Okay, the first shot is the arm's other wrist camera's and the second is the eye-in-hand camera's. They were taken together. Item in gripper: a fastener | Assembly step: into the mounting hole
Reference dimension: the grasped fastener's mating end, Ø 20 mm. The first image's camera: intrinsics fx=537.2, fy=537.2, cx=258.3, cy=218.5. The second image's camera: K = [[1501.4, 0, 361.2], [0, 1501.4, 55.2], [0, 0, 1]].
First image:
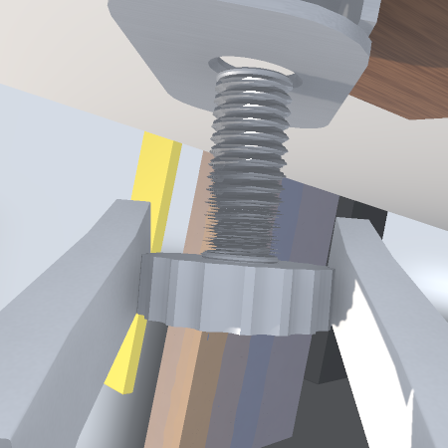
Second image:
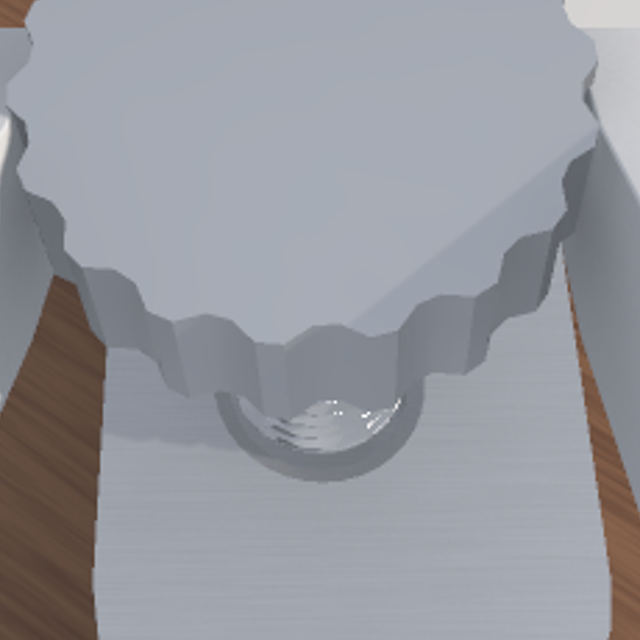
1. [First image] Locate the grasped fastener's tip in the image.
[254, 78]
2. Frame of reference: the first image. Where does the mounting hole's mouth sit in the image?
[255, 73]
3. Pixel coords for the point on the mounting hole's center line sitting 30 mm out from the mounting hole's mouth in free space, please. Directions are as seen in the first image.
[232, 190]
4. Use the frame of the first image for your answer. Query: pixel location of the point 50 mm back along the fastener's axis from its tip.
[238, 277]
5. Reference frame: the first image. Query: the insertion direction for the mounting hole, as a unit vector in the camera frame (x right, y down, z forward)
[0.19, -0.98, 0.01]
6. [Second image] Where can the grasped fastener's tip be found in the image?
[320, 374]
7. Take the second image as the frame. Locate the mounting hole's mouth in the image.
[319, 379]
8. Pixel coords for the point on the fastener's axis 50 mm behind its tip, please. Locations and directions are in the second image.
[308, 136]
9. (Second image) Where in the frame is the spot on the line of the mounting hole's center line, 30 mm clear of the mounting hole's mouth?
[348, 246]
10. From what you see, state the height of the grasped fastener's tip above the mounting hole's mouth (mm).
1.2 mm
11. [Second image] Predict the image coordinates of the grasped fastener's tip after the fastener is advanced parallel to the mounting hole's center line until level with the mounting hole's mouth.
[319, 379]
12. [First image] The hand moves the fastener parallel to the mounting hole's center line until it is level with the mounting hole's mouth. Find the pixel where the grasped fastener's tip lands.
[255, 73]
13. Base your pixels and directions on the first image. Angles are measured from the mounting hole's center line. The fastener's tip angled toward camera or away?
away
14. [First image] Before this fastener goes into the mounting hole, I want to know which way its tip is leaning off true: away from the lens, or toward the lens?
Away from the lens
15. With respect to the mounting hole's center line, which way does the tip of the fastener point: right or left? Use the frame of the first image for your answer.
left
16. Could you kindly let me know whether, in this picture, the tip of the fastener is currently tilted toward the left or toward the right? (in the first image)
The tip is tilted toward the left.
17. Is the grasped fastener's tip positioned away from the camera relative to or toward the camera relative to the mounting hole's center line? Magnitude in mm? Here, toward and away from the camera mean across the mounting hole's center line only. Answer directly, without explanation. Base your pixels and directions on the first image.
0.0 mm
